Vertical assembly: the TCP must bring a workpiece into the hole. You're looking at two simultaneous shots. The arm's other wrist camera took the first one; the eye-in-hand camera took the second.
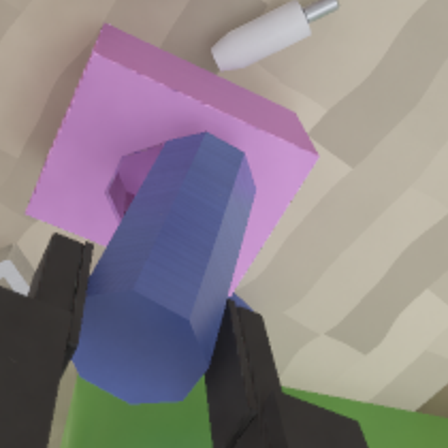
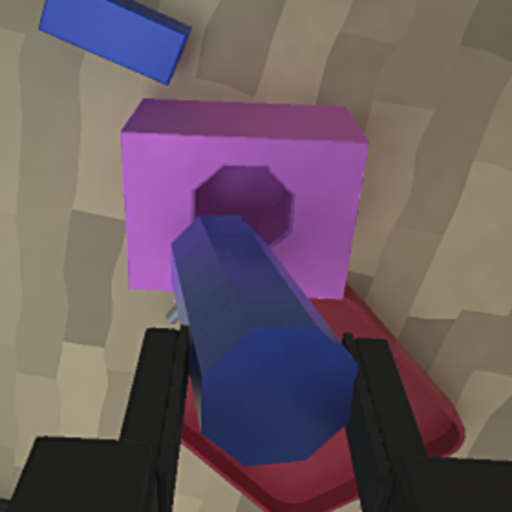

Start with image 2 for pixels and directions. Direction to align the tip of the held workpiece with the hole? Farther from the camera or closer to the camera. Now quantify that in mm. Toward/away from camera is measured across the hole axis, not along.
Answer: Closer, 12 mm
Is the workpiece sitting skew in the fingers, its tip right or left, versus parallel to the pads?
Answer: Left
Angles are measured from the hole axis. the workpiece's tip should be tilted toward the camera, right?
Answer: yes
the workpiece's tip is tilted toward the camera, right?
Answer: no
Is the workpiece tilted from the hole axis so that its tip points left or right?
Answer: Left
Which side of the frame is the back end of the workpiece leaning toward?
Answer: Right
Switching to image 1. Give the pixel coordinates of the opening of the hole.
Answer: (161, 195)
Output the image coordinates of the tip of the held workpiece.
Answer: (202, 180)
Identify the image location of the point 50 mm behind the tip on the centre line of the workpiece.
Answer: (156, 290)
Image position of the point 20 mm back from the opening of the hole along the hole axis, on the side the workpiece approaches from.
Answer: (161, 227)
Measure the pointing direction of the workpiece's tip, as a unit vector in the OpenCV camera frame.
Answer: [0.26, -0.52, 0.81]
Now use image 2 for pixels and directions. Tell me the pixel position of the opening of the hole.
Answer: (242, 212)
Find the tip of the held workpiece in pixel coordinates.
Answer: (217, 260)
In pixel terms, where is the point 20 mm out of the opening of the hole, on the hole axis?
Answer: (242, 244)
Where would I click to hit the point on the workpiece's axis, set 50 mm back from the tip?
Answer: (255, 345)
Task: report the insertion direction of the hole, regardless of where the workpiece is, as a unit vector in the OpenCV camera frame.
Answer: [0.04, -0.46, 0.89]
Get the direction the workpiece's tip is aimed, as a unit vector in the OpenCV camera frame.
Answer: [-0.16, -0.29, 0.94]
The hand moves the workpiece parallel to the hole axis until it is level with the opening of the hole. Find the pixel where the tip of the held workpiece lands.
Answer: (218, 247)
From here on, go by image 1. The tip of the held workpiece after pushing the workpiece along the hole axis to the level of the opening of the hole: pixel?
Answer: (200, 169)
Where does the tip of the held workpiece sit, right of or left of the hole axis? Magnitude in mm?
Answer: Right, 12 mm
